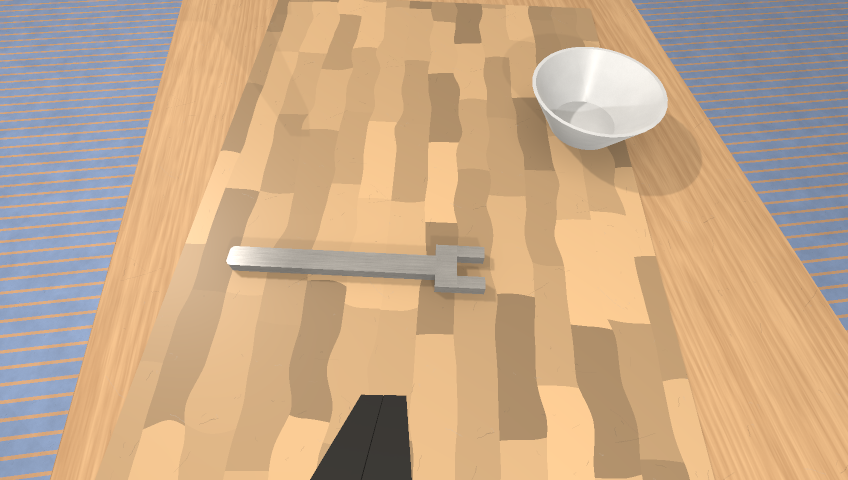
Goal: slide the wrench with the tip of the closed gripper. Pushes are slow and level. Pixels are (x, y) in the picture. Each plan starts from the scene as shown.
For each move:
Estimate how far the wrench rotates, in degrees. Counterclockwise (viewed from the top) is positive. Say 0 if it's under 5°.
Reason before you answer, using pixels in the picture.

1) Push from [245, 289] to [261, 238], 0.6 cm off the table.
Center of mass: [368, 264]
Looking along the push, its line passes 9.2 cm left of the center of mass.
Pushing on the left turns it clockwise.
Answer: -14

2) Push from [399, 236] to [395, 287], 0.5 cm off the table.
Center of mass: [368, 264]
Looking along the push, its line passes 2.3 cm left of the center of mass.
Pushing on the left turns it clockwise.
Answer: -20

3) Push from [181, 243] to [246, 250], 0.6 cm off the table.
Center of mass: [368, 264]
The line of the push goes through the center of mass.
That leaves almost no lever to turn it.
Answer: 0

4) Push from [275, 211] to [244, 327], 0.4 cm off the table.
Center of mass: [368, 264]
Looking along the push, its line passes 8.6 cm right of the center of mass.
Pushing on the right turns it counterclockwise.
Answer: 32

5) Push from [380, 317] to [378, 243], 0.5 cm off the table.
Center of mass: [368, 264]
Looking along the push, its line passes 0.8 cm right of the center of mass.
Pushing on the right turns it counterclockwise.
Answer: 16

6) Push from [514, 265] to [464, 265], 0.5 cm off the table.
Center of mass: [368, 264]
The line of the push goes through the center of mass.
That leaves almost no lever to turn it.
Answer: 0
